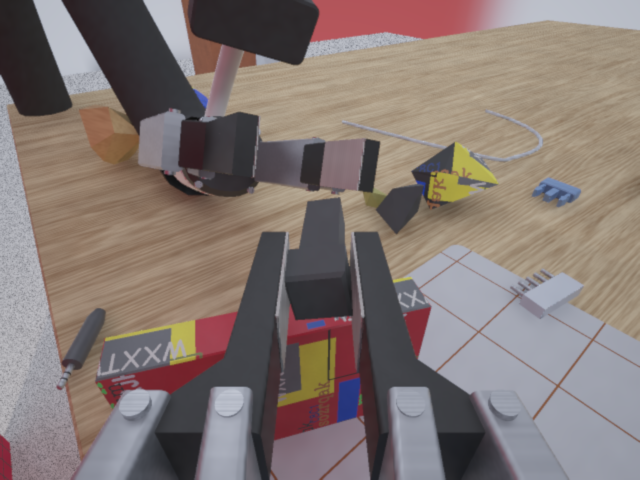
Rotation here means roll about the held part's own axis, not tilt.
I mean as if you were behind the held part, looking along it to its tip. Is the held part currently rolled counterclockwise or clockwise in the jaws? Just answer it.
counterclockwise

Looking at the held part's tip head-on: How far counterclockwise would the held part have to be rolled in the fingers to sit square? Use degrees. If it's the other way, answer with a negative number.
10

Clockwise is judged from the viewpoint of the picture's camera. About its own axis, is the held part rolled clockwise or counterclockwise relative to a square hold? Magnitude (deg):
counterclockwise, 10°

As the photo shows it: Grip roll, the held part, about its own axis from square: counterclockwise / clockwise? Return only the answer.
counterclockwise
